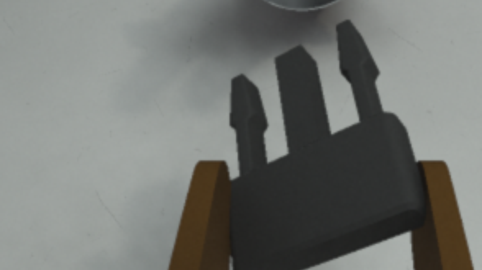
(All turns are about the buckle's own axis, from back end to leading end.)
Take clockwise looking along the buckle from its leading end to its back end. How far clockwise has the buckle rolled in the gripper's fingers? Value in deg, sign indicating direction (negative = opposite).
29

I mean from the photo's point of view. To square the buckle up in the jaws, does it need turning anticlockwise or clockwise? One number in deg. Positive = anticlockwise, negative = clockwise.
-29

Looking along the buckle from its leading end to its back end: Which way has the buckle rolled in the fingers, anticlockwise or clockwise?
Clockwise
